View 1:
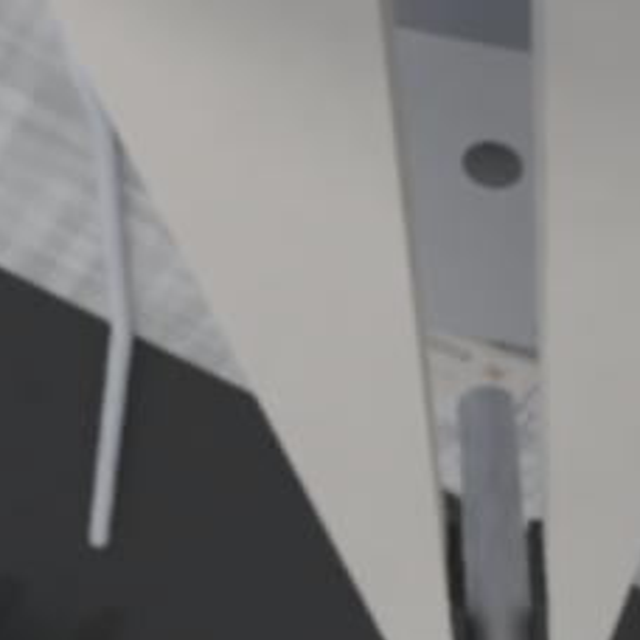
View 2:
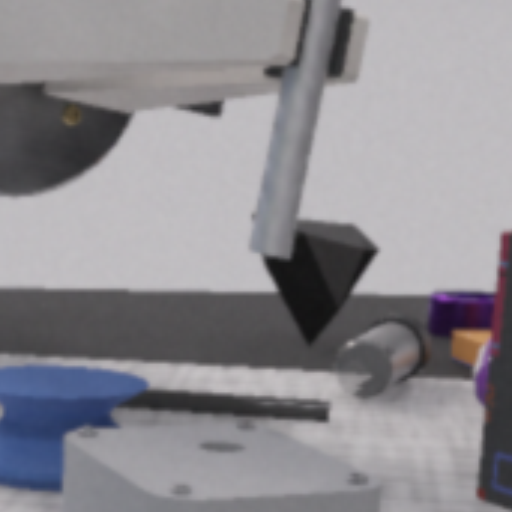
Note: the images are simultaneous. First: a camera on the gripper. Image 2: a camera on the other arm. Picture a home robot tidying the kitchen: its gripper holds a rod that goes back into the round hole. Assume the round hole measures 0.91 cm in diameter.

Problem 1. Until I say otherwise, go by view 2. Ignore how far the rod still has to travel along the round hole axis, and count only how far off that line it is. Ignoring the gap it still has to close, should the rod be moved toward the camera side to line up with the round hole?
No
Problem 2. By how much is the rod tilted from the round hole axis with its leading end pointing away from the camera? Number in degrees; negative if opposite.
-6
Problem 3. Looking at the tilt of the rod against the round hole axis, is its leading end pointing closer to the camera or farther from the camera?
Closer
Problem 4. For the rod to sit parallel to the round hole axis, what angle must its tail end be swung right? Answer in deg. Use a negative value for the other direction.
-8
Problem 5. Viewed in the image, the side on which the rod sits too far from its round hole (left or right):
Right
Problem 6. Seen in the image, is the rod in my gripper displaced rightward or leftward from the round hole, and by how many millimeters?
Rightward, 6.9 mm
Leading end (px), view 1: (486, 404)
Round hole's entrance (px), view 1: (492, 165)
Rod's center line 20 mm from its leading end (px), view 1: (493, 523)
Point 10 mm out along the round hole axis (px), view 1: (483, 215)
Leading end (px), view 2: (268, 255)
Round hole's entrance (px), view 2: (221, 447)
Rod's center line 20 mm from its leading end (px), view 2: (290, 148)
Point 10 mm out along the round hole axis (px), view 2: (224, 396)
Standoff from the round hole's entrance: 38.1 mm
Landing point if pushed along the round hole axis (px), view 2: (257, 452)
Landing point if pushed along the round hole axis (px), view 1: (520, 202)
